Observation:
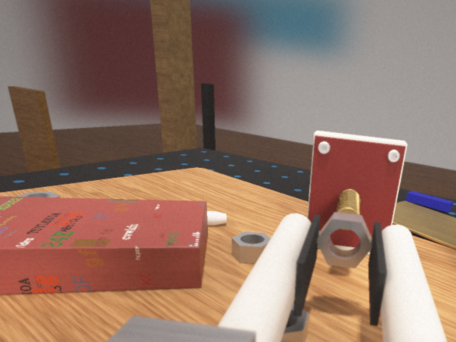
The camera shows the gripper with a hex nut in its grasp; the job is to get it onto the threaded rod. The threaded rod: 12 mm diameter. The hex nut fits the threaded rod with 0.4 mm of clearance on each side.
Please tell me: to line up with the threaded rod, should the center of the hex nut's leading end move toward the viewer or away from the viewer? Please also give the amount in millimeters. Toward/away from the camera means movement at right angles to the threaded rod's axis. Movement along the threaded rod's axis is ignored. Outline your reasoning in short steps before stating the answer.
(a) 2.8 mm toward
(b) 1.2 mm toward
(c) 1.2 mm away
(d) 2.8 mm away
Leading end at (345, 235), threaded rod at (347, 219)
Gap along the axis ≈ 24.1 mm
Pushed straight on, it lands at (347, 216)
Its miss has a component of 2.4 px toward the viewer
Scale that way ≈ 2.0 px/mm
Offset = 2.4 / 2.0 = 1.2 mm
=> c
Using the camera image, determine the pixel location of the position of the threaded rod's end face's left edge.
(335, 217)
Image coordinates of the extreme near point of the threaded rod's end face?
(348, 207)
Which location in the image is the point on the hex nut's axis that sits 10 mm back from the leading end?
(344, 244)
